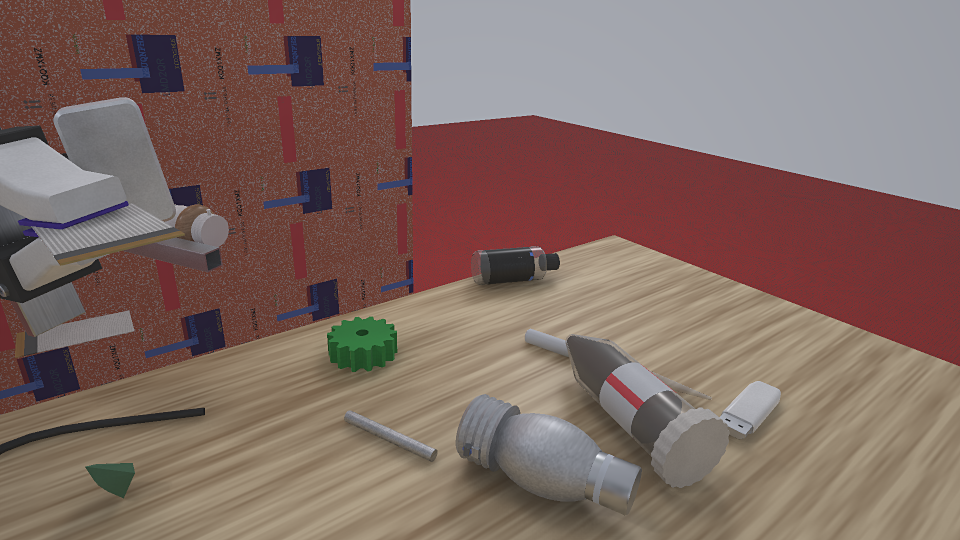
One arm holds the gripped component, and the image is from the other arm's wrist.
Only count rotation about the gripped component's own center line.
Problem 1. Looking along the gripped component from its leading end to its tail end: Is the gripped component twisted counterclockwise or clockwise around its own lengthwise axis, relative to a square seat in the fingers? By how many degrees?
Clockwise, 5°
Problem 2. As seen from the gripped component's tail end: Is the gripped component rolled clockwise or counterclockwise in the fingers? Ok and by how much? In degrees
Counterclockwise, 5°
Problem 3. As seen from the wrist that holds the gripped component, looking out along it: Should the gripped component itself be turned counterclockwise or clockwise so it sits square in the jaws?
Clockwise
